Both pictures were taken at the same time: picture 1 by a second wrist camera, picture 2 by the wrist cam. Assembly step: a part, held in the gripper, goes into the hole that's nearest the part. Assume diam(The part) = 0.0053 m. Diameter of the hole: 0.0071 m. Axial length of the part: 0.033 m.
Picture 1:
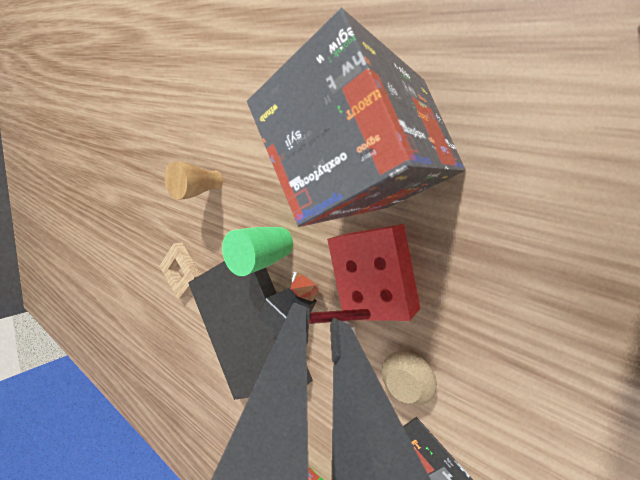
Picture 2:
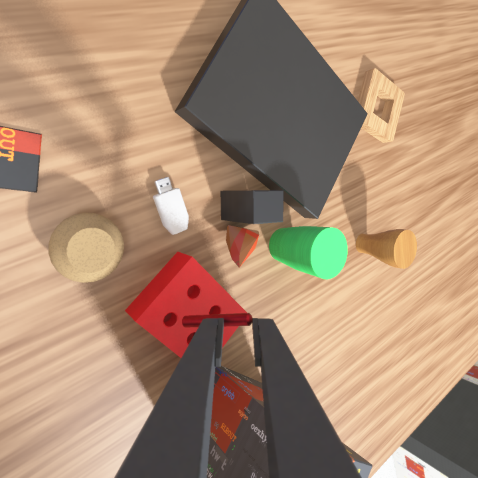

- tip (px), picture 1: (368, 313)
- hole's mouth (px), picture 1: (385, 295)
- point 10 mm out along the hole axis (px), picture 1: (378, 301)
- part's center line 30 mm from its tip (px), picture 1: (314, 317)
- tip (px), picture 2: (184, 321)
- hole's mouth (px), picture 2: (170, 320)
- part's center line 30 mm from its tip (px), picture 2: (243, 319)
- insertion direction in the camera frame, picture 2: [-0.54, -0.10, 0.84]
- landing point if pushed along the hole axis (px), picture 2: (169, 311)
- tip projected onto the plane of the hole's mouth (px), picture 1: (382, 302)
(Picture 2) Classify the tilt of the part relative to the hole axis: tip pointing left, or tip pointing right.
left
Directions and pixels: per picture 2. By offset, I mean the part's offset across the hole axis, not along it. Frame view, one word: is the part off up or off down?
up
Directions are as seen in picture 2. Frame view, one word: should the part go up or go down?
down
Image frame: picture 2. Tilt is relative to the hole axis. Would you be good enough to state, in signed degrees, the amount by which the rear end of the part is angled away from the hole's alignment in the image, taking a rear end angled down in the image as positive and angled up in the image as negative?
-10°
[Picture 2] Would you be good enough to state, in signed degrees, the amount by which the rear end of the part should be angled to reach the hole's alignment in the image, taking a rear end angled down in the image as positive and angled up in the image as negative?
+10°
